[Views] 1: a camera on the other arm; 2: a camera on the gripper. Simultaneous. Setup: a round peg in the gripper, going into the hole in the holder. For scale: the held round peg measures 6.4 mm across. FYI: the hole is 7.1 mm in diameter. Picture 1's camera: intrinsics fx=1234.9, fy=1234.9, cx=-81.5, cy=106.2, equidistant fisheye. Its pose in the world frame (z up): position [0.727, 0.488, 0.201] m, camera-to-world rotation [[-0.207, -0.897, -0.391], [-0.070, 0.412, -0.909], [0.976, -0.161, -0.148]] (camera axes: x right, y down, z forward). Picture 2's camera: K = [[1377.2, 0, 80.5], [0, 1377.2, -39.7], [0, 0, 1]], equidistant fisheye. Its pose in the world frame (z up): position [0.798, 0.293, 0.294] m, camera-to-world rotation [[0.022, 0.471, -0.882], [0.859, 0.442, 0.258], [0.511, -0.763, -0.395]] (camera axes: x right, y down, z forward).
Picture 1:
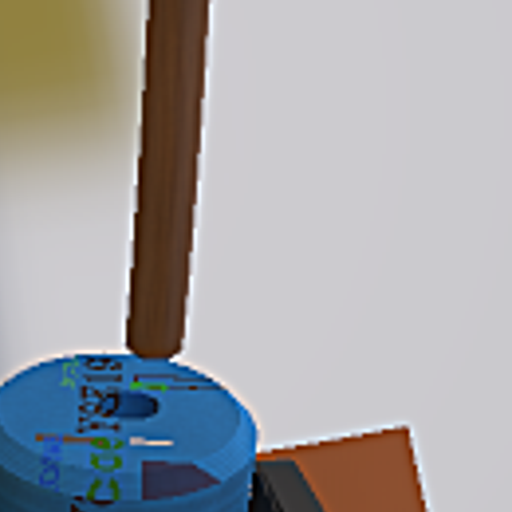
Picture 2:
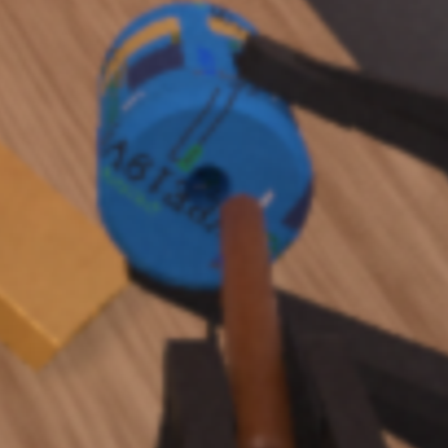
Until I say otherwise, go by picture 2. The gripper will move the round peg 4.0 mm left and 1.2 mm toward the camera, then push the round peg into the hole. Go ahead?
Not yet. Tilt the round peg's back end 3 degrees right and 4 degrees away from the camera, pivoting on its tip. Then make that move, and slide it straight in.
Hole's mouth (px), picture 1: [129, 405]
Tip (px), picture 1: [153, 353]
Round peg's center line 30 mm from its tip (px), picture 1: [174, 80]
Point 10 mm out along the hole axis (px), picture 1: [135, 326]
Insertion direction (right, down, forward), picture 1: [0.00, 0.97, 0.26]
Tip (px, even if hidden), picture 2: [241, 213]
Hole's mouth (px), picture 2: [207, 187]
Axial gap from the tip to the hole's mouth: 8.6 mm
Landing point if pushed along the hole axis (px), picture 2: [236, 189]
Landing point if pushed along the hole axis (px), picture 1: [147, 421]
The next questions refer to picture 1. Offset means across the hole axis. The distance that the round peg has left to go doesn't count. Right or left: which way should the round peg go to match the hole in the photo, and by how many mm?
Left, 2.2 mm
